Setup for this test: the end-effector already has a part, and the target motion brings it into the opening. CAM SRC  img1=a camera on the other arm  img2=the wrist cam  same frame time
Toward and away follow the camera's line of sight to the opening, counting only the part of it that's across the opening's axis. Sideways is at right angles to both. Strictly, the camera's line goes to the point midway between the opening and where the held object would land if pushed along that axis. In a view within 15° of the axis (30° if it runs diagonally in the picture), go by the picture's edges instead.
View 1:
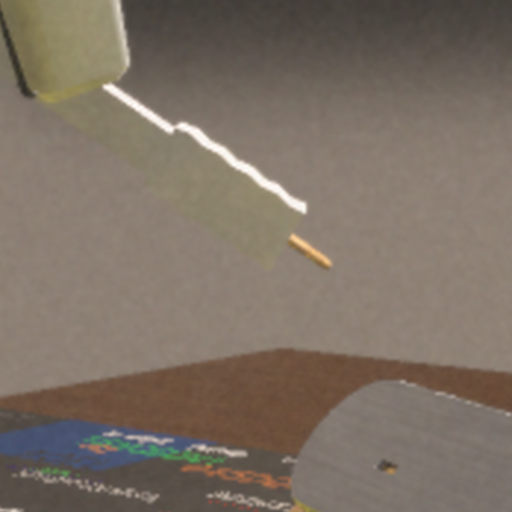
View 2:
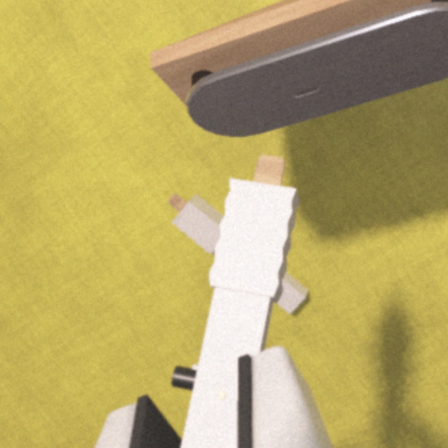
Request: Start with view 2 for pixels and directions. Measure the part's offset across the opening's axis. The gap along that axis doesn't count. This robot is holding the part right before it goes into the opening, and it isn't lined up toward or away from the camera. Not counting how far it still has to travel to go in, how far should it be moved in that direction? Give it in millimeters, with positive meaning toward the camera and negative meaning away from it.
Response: -12 mm
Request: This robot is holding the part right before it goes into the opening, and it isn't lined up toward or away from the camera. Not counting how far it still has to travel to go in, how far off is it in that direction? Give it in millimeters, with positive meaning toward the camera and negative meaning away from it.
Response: +12 mm
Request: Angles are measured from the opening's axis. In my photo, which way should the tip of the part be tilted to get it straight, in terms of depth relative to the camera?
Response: Away from the camera
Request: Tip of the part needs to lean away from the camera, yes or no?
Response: Yes
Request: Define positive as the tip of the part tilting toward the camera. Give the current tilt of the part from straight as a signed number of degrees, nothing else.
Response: 13
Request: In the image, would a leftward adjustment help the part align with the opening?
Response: No
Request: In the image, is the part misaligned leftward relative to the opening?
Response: Yes
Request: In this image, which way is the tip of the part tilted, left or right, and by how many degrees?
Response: Right, 16 degrees
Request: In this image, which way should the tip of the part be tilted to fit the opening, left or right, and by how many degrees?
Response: Left, 16 degrees
